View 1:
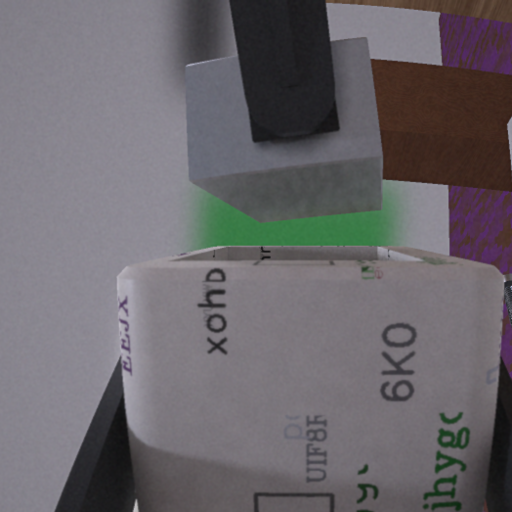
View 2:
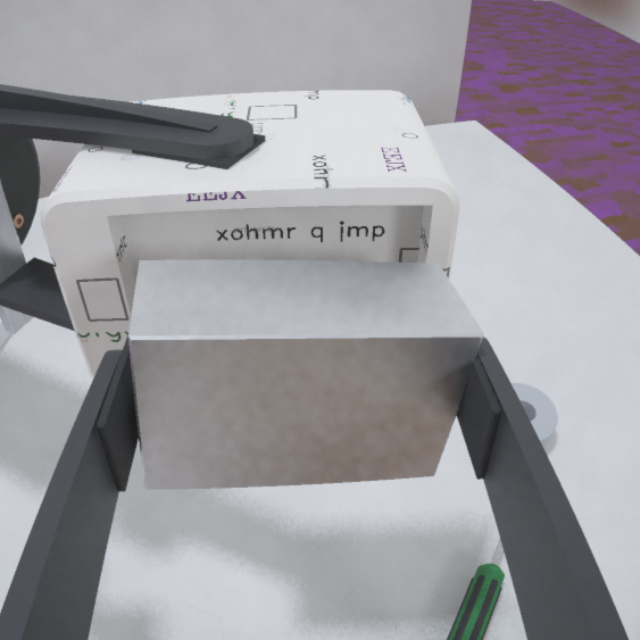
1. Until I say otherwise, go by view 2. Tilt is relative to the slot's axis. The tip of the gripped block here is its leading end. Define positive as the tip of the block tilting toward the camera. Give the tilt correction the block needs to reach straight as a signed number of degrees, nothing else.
5.6

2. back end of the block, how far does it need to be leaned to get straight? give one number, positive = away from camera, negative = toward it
+5.6°

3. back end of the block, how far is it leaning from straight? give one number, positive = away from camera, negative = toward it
-5.6°

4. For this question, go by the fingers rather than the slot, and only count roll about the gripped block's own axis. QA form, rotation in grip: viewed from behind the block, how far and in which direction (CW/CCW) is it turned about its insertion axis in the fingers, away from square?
7.0° CW

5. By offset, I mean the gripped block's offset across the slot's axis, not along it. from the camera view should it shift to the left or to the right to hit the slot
to the left

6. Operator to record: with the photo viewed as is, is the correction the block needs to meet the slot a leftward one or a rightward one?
Leftward

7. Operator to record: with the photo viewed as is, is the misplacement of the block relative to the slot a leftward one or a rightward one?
Rightward

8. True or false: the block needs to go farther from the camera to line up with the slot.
False

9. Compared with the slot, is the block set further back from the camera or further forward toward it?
Further back

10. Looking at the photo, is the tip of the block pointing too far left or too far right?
It's pointing too far left.

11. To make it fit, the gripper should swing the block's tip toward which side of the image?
Right

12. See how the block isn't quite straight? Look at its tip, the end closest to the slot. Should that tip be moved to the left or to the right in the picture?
Right

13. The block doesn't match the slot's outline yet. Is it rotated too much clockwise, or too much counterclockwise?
It's rotated too much clockwise.
